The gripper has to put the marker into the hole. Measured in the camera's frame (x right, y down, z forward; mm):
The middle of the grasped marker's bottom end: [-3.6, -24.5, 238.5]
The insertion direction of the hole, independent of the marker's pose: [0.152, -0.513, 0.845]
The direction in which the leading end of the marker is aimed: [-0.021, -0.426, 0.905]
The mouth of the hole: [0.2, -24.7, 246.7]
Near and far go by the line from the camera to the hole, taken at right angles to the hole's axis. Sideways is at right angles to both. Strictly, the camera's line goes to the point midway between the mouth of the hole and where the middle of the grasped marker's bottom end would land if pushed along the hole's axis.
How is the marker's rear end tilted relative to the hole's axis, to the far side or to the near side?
near side
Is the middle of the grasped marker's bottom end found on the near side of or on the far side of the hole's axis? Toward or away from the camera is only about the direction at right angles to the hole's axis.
near side
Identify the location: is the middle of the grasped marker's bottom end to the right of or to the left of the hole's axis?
left
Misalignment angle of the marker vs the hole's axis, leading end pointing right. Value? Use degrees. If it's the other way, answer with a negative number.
-7
